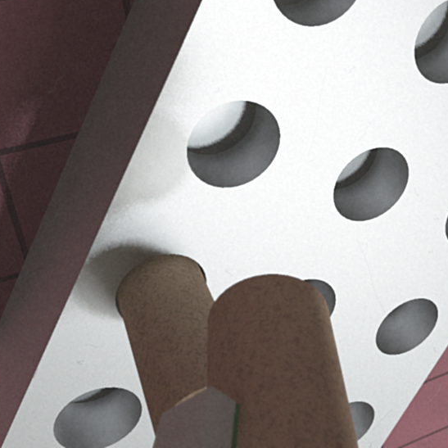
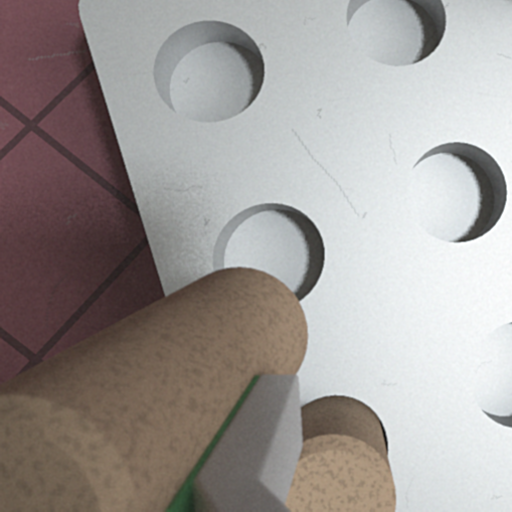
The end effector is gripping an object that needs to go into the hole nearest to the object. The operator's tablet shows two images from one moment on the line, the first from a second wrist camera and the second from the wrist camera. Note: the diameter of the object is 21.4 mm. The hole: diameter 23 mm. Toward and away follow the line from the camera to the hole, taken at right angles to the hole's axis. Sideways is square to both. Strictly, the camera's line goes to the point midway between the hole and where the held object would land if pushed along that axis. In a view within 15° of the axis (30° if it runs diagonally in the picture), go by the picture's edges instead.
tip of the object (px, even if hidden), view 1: [267, 313]
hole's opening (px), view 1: [234, 145]
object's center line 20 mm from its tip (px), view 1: [277, 406]
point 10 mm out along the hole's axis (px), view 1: [249, 166]
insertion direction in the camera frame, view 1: [-0.38, -0.45, 0.81]
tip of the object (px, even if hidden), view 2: [243, 331]
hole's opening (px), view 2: [269, 256]
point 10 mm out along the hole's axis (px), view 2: [265, 255]
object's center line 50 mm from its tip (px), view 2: [63, 477]
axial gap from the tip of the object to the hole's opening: 44 mm
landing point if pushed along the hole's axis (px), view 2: [269, 318]
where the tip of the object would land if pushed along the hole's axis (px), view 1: [198, 186]
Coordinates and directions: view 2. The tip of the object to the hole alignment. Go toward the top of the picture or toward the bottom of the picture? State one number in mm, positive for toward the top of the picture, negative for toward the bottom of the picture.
13
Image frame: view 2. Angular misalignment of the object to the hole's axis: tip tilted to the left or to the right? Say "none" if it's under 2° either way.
right
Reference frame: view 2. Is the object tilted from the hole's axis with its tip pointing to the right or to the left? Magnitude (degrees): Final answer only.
right, 11.9°
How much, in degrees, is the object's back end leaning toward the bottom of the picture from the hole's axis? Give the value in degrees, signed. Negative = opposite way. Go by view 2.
12.2
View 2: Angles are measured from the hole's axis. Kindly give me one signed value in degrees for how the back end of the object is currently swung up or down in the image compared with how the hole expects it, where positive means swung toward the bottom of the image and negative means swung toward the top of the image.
+12.2°
